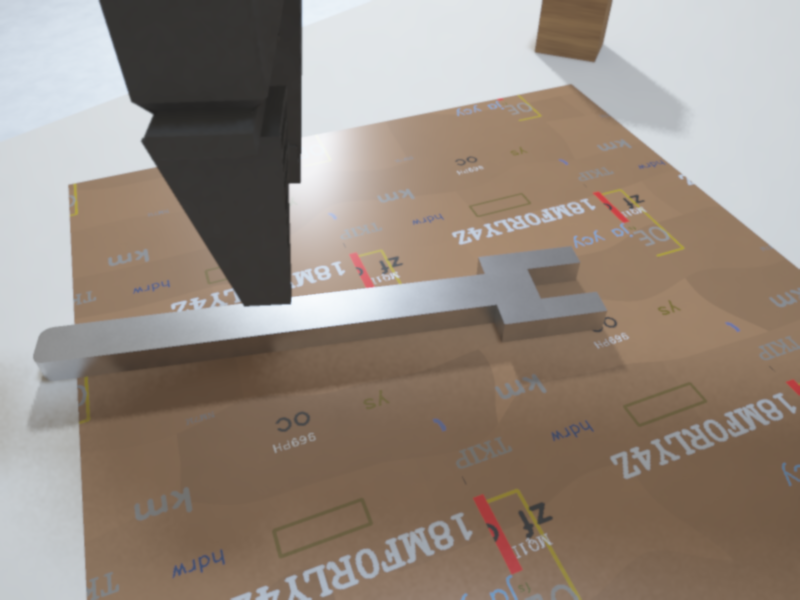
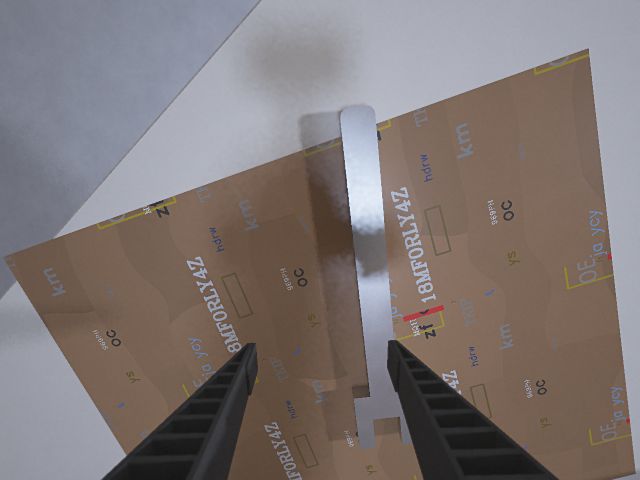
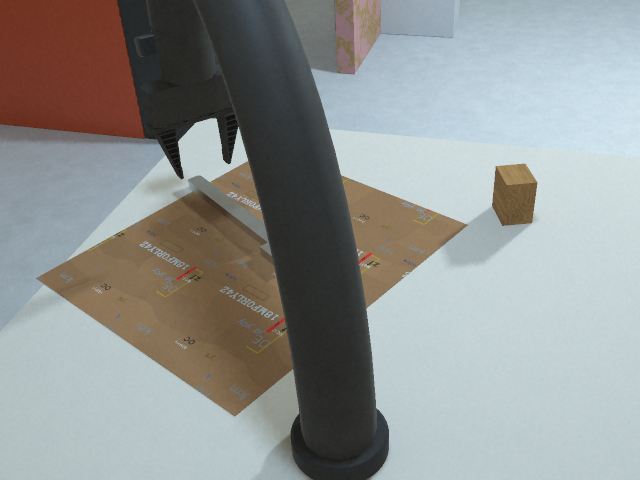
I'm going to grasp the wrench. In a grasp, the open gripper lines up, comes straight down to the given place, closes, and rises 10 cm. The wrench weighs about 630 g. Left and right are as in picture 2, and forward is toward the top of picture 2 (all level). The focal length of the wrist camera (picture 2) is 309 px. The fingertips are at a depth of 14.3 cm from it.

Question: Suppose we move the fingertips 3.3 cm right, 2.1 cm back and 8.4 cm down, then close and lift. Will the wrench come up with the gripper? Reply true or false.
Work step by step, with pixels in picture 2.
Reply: Open fingertips: (325, 311) and (405, 310)
Their height above the table: 0.5 cm
Way in: clear.
The fingers overlap it by 0.8 cm from their tips.
Width at the pads: 2.2 cm
Once gripped, the pads press on it about 5° from head-on.
Weight: about 630 g
Center of mass: (375, 312), 0.1 cm horizontally from the middle of where it's gripped
The pads can hold that.
Answer: true
